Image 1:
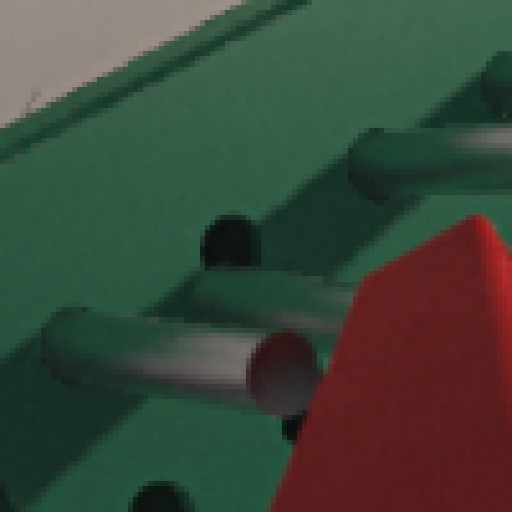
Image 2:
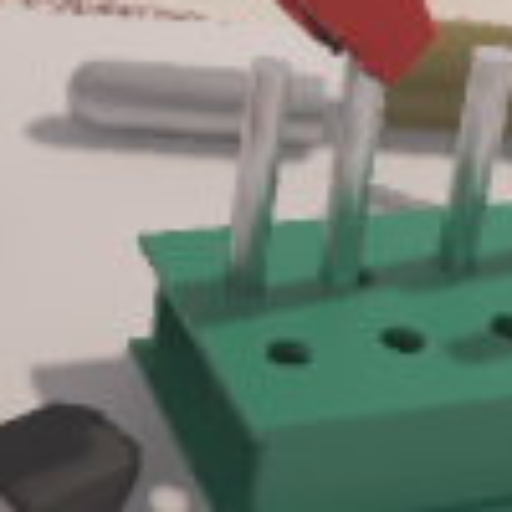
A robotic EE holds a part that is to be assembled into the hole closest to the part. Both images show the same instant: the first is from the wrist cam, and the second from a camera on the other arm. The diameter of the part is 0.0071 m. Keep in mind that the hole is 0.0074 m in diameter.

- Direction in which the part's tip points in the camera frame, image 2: [-0.05, 0.88, 0.47]
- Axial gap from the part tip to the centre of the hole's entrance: 2.0 mm
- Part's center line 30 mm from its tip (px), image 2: (358, 124)
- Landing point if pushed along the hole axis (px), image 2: (336, 285)
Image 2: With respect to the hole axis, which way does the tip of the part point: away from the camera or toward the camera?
Away
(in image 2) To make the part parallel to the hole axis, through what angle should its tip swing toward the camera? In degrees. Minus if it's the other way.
3.0
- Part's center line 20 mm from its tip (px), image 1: (320, 315)
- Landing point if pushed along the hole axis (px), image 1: (214, 297)
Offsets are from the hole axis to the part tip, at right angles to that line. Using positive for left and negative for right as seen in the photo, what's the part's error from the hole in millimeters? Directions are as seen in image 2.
+2.2 mm
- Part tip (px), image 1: (223, 298)
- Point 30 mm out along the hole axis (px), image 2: (376, 121)
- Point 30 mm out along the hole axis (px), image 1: (392, 254)
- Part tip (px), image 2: (338, 275)
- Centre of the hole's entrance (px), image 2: (351, 273)
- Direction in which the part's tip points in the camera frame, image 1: [-0.57, 0.07, 0.82]
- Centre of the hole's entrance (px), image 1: (233, 251)
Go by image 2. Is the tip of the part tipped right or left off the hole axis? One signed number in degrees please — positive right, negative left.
1.3
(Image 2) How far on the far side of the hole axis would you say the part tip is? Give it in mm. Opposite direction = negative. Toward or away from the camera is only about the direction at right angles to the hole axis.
-4.8
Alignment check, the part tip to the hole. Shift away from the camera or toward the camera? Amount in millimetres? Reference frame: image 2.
Away, 4.8 mm
